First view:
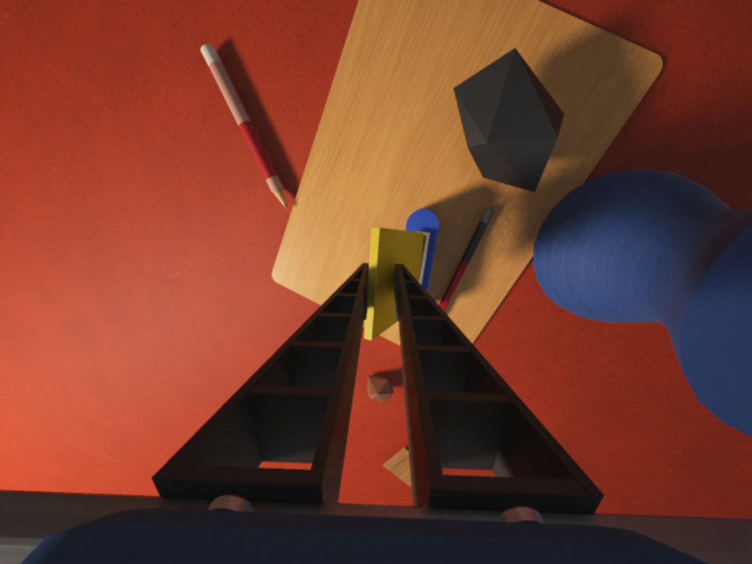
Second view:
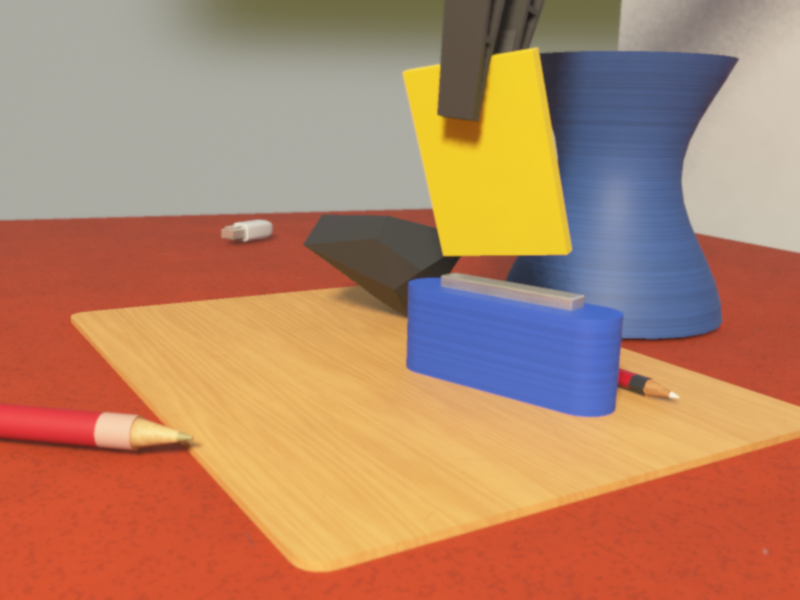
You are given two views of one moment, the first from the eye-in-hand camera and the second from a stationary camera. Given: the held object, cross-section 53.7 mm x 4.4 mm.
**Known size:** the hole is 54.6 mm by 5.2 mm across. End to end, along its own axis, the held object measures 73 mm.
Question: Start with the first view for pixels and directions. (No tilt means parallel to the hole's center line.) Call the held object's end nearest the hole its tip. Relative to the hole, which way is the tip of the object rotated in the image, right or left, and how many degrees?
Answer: Right, 14 degrees

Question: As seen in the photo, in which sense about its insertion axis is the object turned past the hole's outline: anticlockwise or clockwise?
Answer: anticlockwise

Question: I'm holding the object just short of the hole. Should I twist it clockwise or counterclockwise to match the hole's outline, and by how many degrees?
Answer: Clockwise, 4 degrees.

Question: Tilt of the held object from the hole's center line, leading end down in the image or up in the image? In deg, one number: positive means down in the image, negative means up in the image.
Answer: 8

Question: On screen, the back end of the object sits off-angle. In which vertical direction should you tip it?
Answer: Down

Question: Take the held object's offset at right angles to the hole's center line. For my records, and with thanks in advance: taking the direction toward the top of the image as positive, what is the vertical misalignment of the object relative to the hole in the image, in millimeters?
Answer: +2.8 mm

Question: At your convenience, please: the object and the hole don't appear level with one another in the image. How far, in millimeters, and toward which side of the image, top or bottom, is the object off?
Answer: Toward the top, 2.8 mm
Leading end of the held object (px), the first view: (417, 271)
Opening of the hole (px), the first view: (417, 270)
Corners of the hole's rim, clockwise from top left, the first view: (419, 234), (426, 235), (415, 304), (408, 303)
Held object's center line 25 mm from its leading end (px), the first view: (405, 274)
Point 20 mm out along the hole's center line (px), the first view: (415, 277)
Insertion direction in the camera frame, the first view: [0.18, -0.29, 0.94]
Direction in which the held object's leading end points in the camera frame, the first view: [0.42, -0.13, 0.90]
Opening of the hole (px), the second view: (509, 284)
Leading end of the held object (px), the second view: (505, 253)
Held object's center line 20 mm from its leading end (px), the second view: (495, 203)
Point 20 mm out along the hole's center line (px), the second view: (512, 232)
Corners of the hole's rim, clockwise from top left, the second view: (448, 275), (456, 273), (576, 295), (569, 297)
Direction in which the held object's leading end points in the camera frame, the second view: [0.23, 0.91, 0.34]
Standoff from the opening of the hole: 11.8 mm
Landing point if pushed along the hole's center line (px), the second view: (503, 283)
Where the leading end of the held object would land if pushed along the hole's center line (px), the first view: (418, 267)

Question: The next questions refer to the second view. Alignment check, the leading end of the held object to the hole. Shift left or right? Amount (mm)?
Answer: 2.4 mm right
